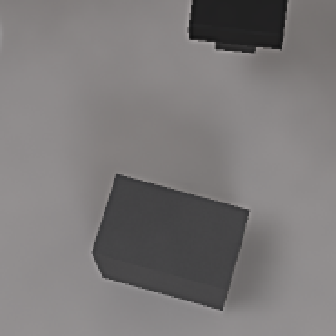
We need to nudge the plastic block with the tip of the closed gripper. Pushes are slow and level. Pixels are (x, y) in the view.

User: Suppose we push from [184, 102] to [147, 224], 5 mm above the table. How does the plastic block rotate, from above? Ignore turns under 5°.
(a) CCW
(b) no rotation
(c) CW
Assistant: a
